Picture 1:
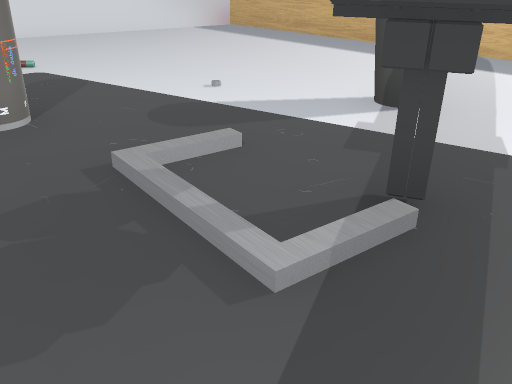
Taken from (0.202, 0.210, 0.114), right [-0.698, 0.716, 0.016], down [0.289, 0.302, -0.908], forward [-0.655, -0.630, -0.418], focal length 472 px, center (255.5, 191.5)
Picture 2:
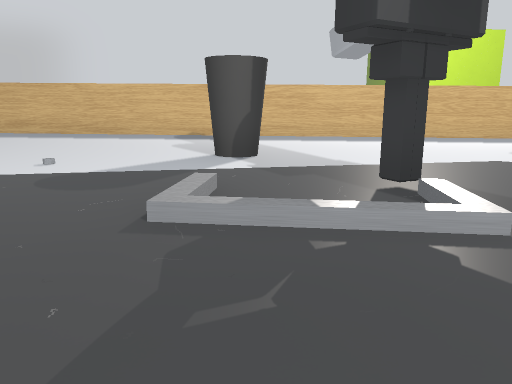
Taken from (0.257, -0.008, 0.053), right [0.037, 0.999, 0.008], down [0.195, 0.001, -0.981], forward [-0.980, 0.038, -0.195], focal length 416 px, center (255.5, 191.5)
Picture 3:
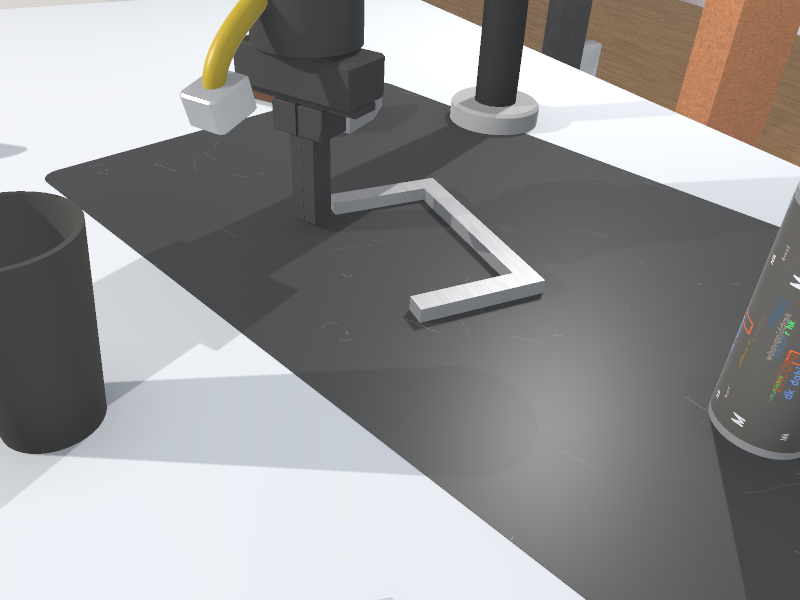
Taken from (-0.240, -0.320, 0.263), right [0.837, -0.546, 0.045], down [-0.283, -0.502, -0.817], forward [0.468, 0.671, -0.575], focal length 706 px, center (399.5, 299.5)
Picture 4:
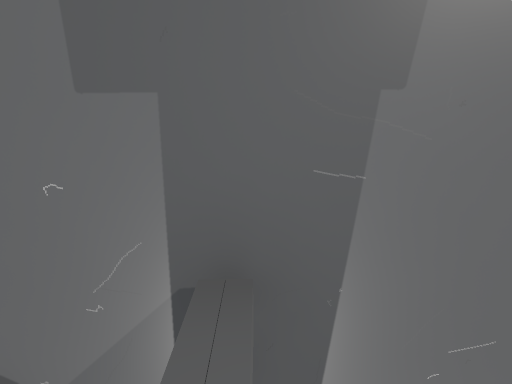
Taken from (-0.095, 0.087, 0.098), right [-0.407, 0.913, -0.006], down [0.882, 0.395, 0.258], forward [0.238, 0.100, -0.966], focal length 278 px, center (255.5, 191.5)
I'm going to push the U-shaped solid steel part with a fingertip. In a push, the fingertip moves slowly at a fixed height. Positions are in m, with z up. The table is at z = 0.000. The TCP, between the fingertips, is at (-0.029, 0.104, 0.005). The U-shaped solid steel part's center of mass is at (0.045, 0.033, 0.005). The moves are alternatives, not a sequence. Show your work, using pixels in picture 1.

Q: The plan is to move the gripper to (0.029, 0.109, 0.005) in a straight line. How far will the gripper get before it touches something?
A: Path of the gripper's tip: (405, 191) to (353, 229)
Height above the table: 0.005 m to 0.005 m
After 0.013 m, a finger hits the U-shaped solid steel part at (393, 198).
Answer: About 0.013 m

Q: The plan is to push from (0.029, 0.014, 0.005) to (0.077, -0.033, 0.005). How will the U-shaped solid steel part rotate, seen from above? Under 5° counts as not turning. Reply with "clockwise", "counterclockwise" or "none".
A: Center of mass: (221, 191)
Path: (219, 175) to (107, 174)
Looking along the push, its line passes 0.025 m right of the center of mass.
Pushing on the right turns it counterclockwise.
Answer: counterclockwise

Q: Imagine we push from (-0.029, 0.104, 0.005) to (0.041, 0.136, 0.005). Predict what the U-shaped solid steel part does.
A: Center of mass: (221, 191)
Path: (405, 191) to (394, 262)
Looking along the push, its line passes 0.095 m left of the center of mass.
Pushing on the left turns it clockwise.
Answer: It slides, and turns clockwise by about 25° (seen from above).

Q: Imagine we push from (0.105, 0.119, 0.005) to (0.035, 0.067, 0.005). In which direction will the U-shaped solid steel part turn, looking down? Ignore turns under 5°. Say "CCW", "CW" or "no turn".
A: Center of mass: (221, 191)
Path: (257, 314) to (280, 205)
Looking along the push, its line passes 0.034 m right of the center of mass.
Pushing on the right turns it counterclockwise.
Answer: CCW

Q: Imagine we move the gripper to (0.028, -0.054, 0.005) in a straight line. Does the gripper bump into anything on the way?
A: Path of the gripper's tip: (405, 191) to (155, 145)
Height above the table: 0.005 m to 0.005 m
After 0.129 m, a finger hits the U-shaped solid steel part at (197, 142).
Answer: Yes.

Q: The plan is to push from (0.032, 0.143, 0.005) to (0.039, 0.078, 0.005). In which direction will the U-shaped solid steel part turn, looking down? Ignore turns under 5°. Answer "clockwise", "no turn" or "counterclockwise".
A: Center of mass: (221, 191)
Path: (418, 262) to (290, 216)
Looking along the push, its line passes 0.001 m right of the center of mass.
That leaves almost no lever to turn it.
Answer: no turn
